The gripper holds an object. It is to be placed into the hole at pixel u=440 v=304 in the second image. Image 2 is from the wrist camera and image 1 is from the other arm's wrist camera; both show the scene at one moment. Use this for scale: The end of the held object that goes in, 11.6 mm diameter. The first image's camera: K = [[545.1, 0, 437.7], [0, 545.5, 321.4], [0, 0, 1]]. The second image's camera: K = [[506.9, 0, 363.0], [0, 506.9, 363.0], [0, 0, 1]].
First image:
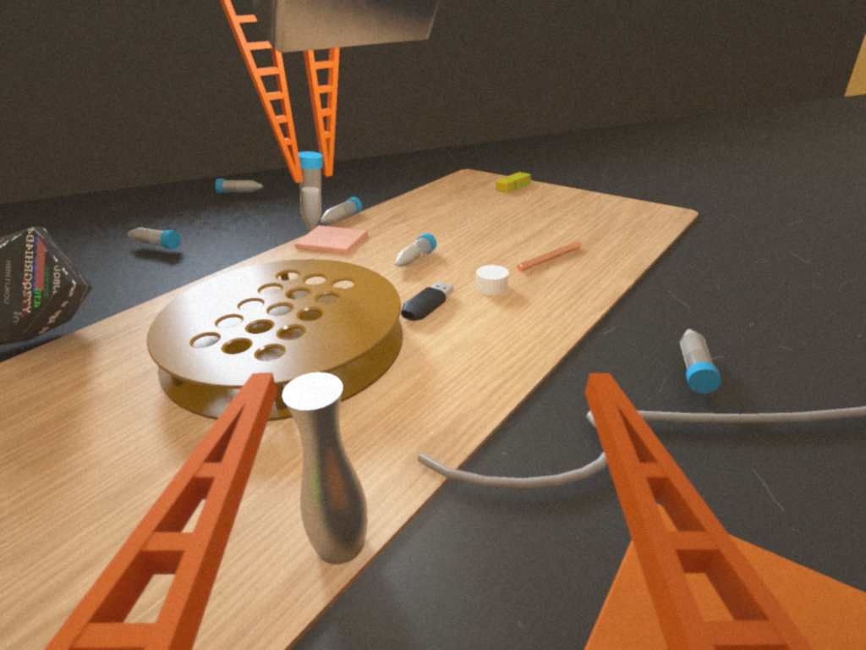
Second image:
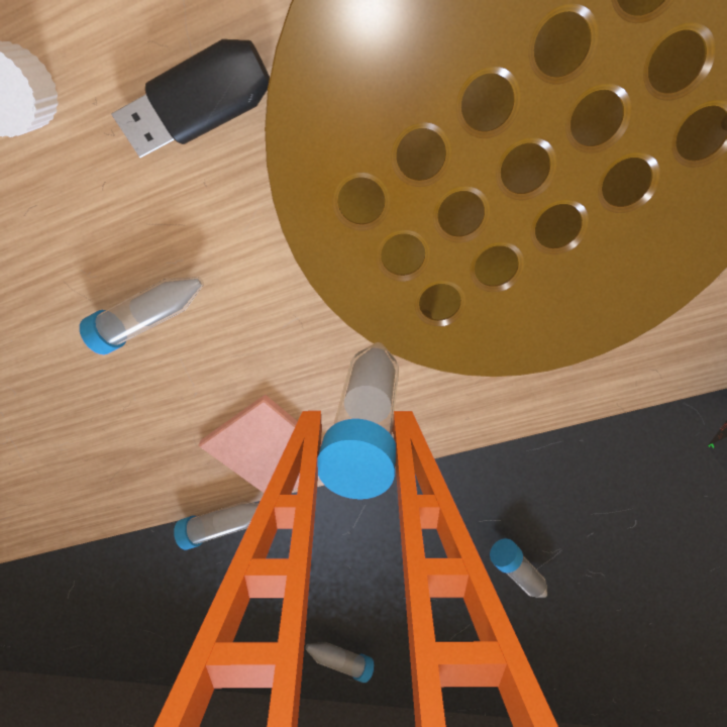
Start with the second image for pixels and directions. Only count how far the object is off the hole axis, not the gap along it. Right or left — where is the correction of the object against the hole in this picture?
Right
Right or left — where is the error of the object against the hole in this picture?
Left
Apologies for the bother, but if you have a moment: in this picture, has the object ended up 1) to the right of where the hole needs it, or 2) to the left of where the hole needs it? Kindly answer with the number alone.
2
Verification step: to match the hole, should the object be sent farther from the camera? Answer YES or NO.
YES
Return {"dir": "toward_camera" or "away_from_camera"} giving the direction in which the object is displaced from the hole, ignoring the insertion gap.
{"dir": "toward_camera"}
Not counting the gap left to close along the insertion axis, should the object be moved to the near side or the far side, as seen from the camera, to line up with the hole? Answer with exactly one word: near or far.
far
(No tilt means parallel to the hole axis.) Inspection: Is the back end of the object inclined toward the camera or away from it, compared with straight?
The back end is inclined 5° toward the camera.
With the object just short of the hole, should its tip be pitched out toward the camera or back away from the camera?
Out toward the camera
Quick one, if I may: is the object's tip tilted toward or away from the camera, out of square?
Away
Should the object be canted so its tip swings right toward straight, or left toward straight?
Left
